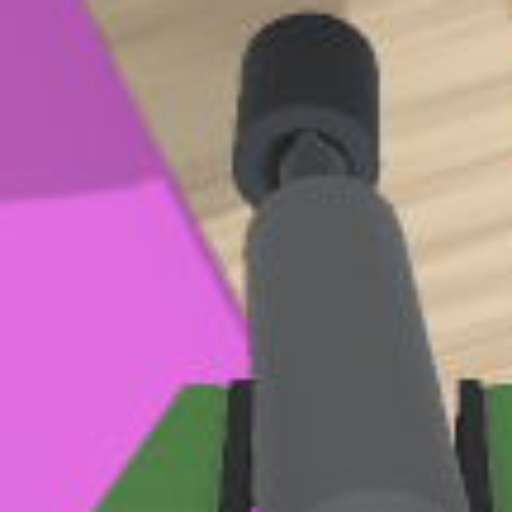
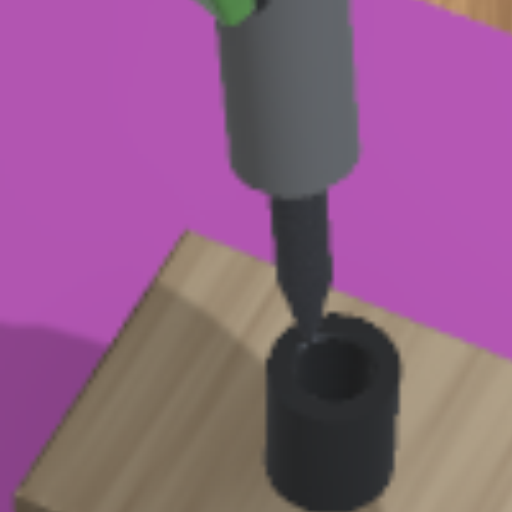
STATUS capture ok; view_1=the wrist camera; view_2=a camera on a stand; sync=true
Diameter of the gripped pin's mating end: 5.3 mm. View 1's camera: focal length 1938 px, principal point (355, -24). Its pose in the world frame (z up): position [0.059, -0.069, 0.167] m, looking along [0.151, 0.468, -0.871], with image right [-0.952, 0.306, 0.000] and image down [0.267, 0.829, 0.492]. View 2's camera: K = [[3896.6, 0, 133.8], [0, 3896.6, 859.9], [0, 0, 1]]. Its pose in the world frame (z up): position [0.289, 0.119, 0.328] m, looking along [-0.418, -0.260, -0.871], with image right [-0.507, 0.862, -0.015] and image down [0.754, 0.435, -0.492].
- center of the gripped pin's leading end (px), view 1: (307, 134)
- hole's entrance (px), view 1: (305, 167)
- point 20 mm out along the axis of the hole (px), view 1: (300, 320)
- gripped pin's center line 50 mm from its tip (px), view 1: (352, 450)
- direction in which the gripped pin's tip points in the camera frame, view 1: [-0.08, -0.30, 0.95]
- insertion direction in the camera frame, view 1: [0.00, -0.49, 0.87]
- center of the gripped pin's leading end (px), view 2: (310, 342)
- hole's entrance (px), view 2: (334, 367)
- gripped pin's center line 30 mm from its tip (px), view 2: (288, 84)
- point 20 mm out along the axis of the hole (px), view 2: (340, 232)
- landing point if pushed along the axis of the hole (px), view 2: (310, 343)
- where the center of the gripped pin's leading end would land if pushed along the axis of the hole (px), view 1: (307, 133)
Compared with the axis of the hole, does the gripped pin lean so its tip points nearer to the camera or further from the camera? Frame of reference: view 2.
nearer
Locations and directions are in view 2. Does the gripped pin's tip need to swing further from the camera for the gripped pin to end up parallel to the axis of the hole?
yes
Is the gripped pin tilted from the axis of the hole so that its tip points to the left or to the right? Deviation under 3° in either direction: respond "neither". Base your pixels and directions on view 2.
right
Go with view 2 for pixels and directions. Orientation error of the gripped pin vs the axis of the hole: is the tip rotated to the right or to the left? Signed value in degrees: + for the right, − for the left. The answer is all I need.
5
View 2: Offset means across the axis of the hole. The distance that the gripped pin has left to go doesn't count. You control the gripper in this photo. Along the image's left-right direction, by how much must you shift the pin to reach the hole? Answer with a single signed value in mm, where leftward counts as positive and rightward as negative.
-2.4 mm
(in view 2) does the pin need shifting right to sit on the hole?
yes
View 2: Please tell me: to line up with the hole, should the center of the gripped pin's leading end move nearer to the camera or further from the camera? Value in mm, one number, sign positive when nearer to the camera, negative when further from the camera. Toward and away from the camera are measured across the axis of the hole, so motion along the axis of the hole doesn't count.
2.6
